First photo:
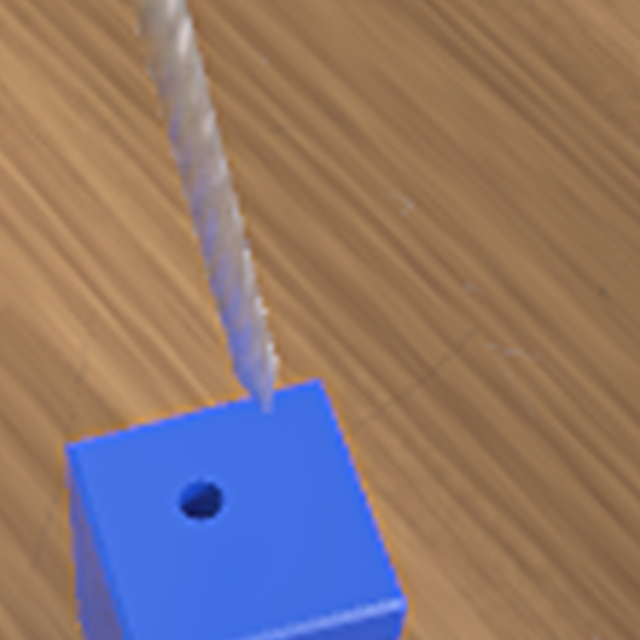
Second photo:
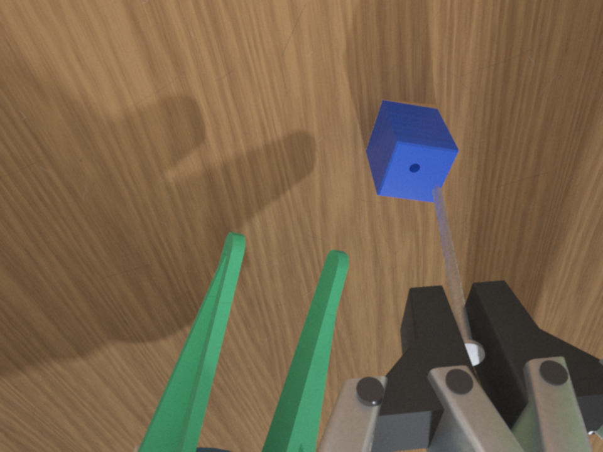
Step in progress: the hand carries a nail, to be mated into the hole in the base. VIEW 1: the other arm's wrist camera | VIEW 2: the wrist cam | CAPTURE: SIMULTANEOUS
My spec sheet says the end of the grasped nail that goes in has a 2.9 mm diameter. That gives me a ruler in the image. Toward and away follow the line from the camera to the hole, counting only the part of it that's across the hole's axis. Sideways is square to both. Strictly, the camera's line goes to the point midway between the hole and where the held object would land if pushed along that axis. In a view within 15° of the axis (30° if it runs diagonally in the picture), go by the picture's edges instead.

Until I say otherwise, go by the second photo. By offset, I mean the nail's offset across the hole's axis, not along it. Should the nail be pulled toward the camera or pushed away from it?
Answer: pulled
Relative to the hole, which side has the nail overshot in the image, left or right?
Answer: Right
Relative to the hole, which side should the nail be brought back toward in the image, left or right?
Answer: Left
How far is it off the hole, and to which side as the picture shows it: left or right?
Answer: 4 mm to the right
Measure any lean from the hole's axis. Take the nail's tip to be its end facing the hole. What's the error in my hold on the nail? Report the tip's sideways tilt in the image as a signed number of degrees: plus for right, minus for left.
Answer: 6°
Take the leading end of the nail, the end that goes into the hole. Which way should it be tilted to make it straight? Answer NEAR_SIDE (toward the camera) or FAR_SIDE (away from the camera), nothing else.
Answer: NEAR_SIDE
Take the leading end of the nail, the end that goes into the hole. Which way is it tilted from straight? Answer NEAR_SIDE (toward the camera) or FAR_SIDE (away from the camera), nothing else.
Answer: FAR_SIDE
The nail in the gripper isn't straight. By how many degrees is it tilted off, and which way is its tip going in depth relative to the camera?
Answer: 12°, tip away from the camera
